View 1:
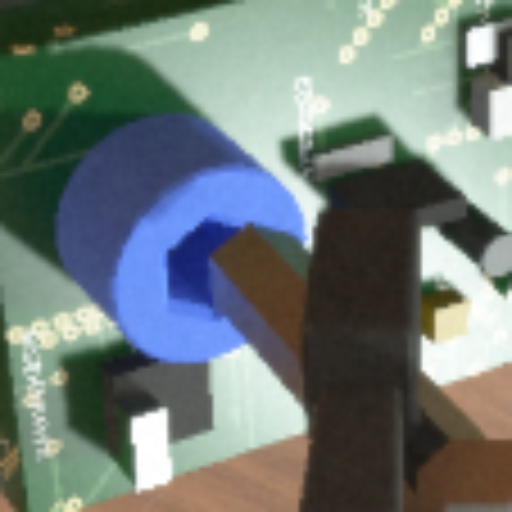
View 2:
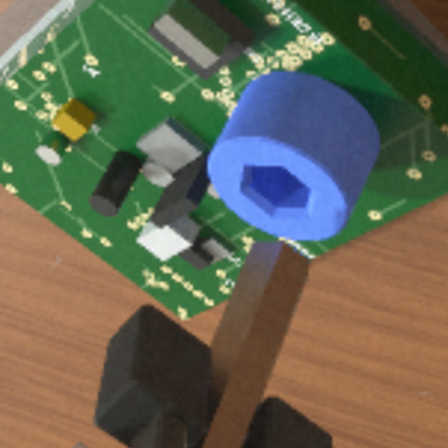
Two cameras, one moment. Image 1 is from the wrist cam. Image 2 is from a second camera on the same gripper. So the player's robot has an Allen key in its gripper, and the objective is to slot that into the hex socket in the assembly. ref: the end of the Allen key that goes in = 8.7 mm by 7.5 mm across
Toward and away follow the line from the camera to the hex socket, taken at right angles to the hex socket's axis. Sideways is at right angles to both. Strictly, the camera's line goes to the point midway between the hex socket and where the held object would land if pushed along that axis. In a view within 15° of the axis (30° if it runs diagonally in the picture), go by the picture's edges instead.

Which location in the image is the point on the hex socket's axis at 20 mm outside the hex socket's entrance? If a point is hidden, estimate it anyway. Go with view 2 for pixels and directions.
(216, 318)

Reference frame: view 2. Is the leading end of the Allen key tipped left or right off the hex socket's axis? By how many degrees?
left, 3°

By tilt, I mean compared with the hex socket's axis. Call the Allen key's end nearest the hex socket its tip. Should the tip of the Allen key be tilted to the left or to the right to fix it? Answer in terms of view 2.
The tip should be tilted to the right.

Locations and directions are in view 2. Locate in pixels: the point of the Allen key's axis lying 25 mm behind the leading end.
(215, 424)

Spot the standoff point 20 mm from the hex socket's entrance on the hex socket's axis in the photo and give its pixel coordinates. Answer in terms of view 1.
(326, 378)

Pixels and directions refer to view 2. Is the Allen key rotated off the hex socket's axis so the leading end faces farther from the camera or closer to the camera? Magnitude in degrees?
farther, 4°

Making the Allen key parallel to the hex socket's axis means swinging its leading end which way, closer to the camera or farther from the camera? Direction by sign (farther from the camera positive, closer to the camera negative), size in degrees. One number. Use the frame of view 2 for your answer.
-4

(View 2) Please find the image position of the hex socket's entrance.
(277, 192)

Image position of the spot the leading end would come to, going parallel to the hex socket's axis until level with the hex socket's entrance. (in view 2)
(302, 212)

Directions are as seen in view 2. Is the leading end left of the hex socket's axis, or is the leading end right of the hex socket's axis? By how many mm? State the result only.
right, 3.9 mm

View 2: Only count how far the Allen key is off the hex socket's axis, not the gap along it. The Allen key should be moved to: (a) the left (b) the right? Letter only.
a

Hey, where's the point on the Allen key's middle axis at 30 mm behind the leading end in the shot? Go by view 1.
(413, 446)

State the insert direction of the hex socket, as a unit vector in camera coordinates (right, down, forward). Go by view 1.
[-0.54, -0.48, 0.69]

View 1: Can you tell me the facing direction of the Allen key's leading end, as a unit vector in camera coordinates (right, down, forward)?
[-0.47, -0.48, 0.74]

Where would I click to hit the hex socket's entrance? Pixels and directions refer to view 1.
(212, 268)

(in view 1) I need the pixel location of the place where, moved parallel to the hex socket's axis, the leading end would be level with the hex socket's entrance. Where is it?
(209, 225)

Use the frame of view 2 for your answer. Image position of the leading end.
(281, 259)

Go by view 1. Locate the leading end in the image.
(250, 265)

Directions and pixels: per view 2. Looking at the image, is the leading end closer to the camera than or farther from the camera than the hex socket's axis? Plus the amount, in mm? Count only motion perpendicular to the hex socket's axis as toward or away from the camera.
farther, 1.5 mm

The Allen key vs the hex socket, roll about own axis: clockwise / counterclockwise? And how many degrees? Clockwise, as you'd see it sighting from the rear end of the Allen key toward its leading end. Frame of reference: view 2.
counterclockwise, 1°

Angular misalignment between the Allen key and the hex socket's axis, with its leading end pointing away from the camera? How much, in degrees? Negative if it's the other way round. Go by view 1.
4
